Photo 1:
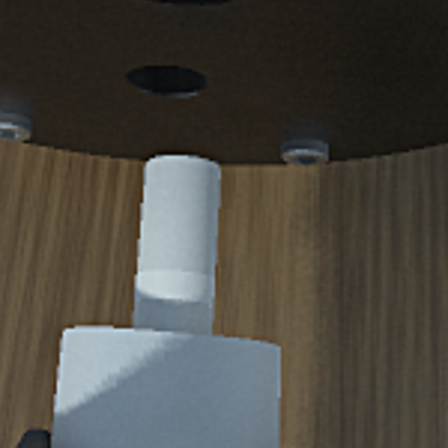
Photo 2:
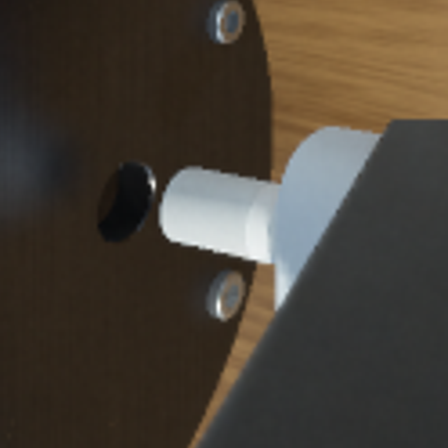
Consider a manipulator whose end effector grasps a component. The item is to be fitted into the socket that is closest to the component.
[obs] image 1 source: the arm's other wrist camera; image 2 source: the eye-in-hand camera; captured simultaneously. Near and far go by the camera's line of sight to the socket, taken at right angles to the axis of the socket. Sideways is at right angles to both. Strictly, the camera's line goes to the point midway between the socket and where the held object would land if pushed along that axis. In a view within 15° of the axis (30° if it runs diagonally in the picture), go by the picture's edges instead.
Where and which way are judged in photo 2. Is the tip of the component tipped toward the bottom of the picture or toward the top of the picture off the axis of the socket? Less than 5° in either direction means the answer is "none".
none

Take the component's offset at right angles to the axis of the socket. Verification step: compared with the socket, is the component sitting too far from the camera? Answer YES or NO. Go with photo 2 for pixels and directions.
NO

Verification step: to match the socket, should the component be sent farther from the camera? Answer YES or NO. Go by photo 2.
YES

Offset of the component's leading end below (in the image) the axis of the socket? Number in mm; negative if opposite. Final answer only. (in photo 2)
-1.4

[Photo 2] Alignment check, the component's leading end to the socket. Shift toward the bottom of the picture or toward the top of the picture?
Down

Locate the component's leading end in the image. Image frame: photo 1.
(183,165)

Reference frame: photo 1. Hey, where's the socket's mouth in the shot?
(167,81)

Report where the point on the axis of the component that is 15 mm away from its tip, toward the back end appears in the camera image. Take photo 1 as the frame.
(173,306)

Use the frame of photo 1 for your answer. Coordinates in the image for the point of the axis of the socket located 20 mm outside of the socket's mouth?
(154,255)

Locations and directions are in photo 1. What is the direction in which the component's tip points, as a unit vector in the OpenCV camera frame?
[0.07, -0.90, 0.42]

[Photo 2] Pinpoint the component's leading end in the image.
(182,203)

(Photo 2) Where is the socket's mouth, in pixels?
(126,202)

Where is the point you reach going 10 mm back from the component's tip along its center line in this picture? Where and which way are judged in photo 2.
(251,218)

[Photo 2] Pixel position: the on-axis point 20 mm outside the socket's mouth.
(255,234)

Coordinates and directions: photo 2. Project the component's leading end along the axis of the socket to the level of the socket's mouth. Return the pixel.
(118,187)

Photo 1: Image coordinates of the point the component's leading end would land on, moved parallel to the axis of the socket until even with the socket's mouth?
(189,78)

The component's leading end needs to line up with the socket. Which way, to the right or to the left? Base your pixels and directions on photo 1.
Left

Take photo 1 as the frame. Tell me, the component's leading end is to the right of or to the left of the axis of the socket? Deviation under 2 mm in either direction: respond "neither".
Right
